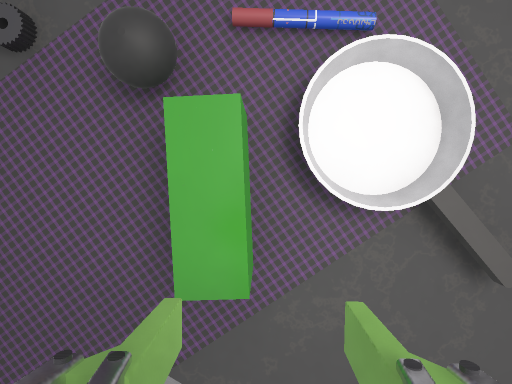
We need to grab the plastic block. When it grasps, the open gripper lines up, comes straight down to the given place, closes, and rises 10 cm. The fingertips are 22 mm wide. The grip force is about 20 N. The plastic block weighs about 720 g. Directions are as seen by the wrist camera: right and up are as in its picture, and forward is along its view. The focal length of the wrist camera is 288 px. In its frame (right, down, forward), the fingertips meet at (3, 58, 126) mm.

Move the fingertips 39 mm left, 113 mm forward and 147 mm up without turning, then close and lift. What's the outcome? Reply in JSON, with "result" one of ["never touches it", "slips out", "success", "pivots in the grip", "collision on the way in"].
{"result": "never touches it"}
